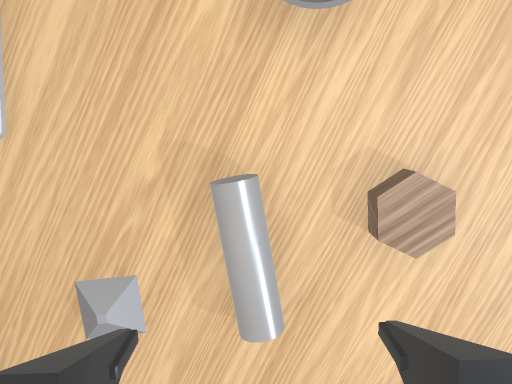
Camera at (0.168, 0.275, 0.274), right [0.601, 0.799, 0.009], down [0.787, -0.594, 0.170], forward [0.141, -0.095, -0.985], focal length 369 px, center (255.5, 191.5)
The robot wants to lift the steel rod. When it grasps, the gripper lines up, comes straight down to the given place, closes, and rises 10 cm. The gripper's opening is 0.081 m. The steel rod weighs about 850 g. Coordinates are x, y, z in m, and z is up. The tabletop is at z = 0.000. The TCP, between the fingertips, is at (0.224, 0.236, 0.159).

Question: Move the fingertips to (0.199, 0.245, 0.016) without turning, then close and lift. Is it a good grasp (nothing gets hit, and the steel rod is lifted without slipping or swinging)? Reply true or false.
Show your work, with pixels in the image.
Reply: Open fingertips: (187, 190) and (301, 187)
Their height above the table: 0.016 m
Way in: clear.
The fingers overlap it by 0.019 m from their tips.
Width at the pads: 0.034 m
Once gripped, the pads press on it about 5° from head-on.
Weight: about 850 g
Center of mass: (248, 256), 0.050 m horizontally from the middle of where it's gripped
That's more twist than the pads can resist.
Answer: false

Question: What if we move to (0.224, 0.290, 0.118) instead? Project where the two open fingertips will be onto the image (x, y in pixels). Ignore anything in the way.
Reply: (262, 213) and (449, 208)

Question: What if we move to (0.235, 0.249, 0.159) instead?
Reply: (188, 338) and (427, 331)

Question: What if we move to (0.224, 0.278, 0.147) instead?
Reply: (239, 251) and (464, 244)
